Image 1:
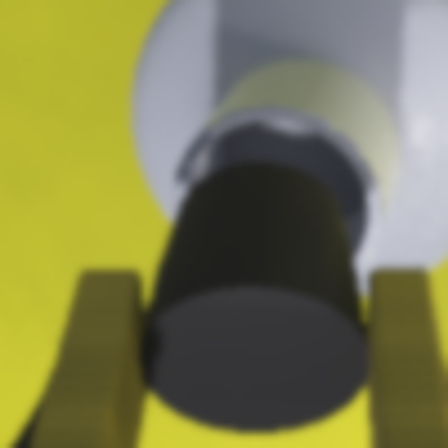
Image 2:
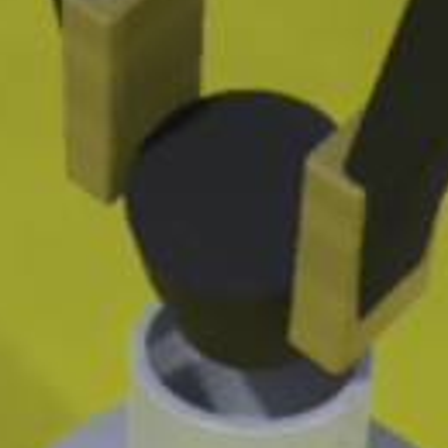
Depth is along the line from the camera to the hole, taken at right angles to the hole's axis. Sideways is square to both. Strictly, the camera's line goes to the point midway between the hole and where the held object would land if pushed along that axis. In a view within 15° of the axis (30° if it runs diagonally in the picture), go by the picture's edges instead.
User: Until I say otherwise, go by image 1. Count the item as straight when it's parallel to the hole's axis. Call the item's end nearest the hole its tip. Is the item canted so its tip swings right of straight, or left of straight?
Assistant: Left
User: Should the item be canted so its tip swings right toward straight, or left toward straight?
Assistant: Right
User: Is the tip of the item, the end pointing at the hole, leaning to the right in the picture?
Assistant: No
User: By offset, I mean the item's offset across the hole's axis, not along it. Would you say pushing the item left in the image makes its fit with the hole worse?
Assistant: Yes
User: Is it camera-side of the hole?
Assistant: Yes.
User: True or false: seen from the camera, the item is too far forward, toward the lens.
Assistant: True
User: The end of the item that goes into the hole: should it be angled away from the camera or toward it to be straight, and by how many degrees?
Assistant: Away from the camera, 16°
